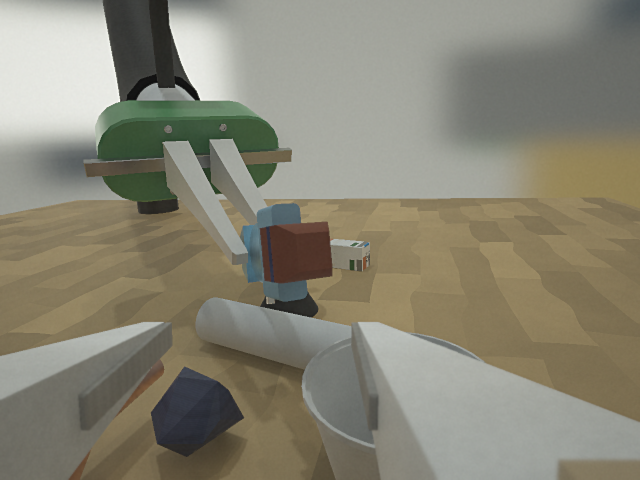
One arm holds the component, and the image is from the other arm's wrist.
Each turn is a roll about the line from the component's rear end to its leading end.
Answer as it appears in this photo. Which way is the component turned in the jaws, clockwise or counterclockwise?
clockwise

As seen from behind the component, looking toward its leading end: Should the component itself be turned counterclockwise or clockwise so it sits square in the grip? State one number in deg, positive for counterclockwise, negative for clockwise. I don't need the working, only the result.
-4

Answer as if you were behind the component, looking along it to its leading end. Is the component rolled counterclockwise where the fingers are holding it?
yes
